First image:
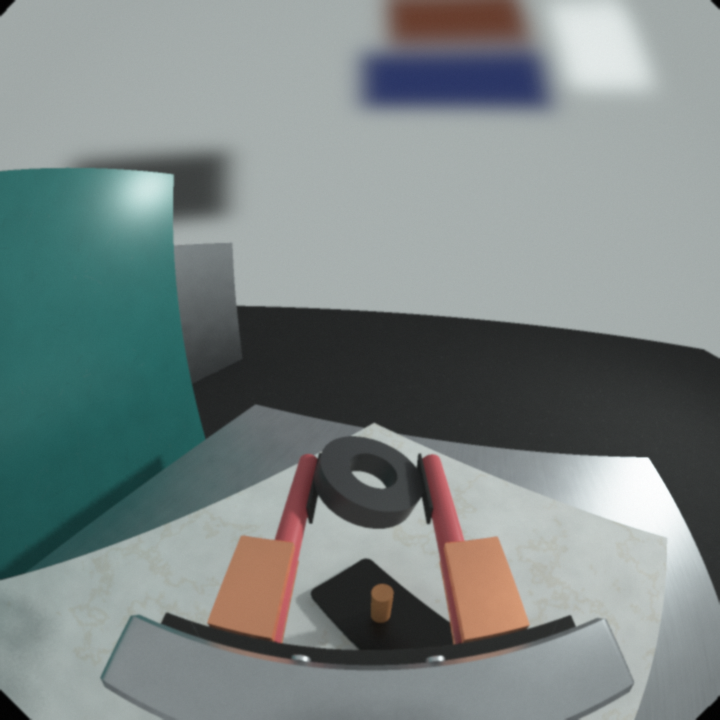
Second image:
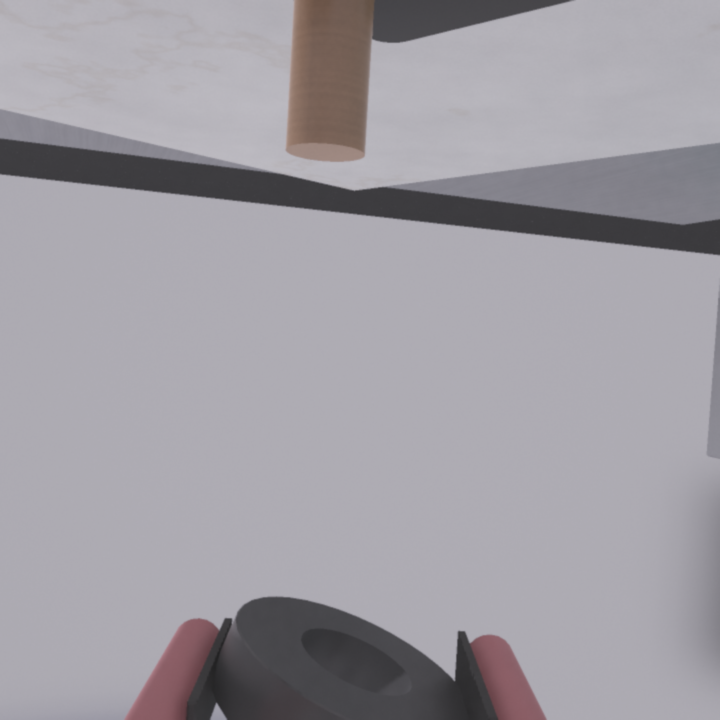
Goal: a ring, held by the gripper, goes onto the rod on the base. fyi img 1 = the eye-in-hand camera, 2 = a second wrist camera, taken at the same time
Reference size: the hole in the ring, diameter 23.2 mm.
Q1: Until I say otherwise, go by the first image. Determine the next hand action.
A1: Tilt the ring's tail end 20 deg left, pivoting on its leading end. Shift the ring 11.5 mm right and 7.1 mm closer to the camera. Then push it straight on.
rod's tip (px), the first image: [382, 592]
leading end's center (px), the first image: [364, 488]
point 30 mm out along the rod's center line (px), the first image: [384, 571]
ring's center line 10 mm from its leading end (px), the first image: [372, 473]
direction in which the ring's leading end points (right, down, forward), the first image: [-0.33, 0.89, 0.31]
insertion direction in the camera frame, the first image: [0.01, 0.95, 0.31]
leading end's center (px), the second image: [356, 660]
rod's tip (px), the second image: [325, 153]
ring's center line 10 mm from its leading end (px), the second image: [336, 707]
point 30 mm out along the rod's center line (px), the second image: [315, 319]
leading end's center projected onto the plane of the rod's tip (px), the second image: [386, 165]
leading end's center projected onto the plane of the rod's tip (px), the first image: [365, 583]

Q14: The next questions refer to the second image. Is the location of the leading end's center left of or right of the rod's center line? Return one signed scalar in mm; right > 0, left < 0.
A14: 11.3
